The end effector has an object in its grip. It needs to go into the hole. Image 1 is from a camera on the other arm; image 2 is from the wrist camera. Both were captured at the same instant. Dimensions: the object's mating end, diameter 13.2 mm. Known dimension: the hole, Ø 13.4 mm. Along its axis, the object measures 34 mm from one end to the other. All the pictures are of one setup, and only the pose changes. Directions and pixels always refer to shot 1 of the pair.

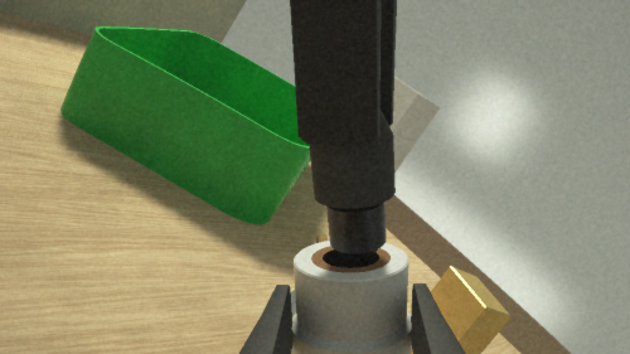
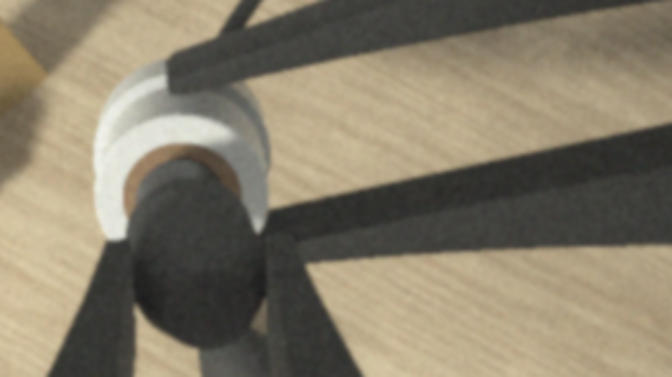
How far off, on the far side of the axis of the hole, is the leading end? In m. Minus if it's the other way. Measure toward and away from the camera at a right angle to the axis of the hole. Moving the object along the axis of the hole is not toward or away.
0.0004
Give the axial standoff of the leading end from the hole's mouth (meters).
0.0022 m

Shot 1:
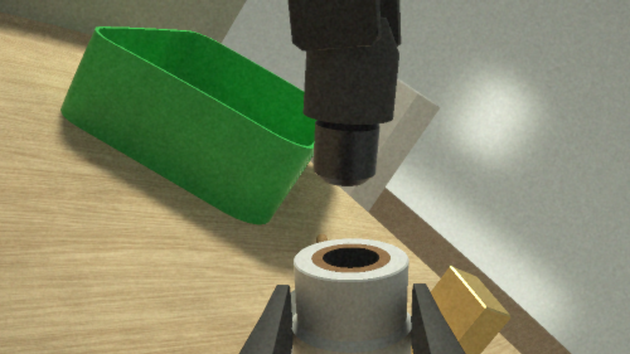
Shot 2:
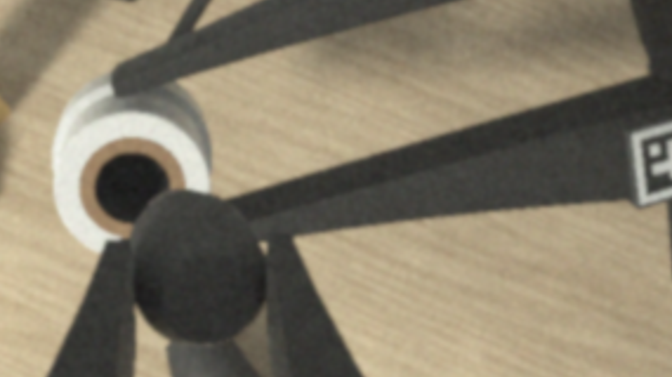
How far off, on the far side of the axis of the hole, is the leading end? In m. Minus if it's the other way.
-0.0074
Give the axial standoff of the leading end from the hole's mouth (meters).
0.0206 m

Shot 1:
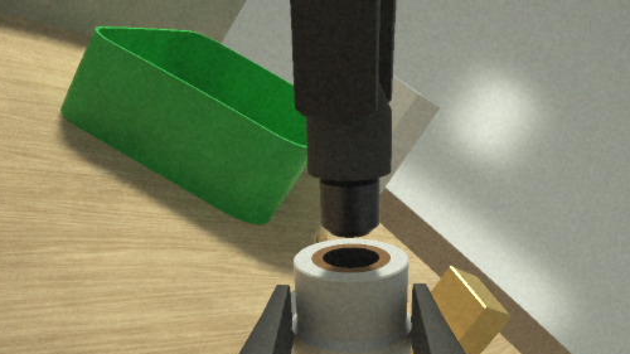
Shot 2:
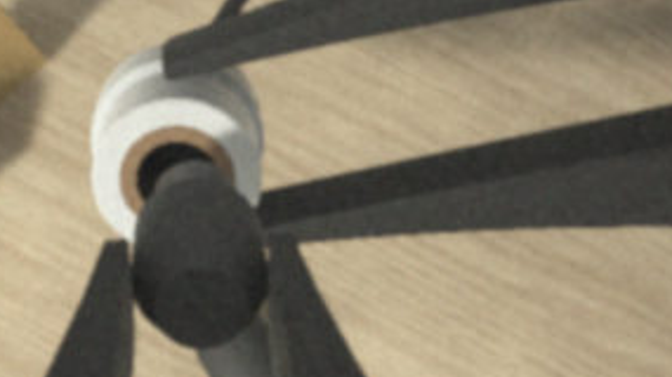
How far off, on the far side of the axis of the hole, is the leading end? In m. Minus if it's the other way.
-0.0029
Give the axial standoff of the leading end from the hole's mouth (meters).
0.0075 m
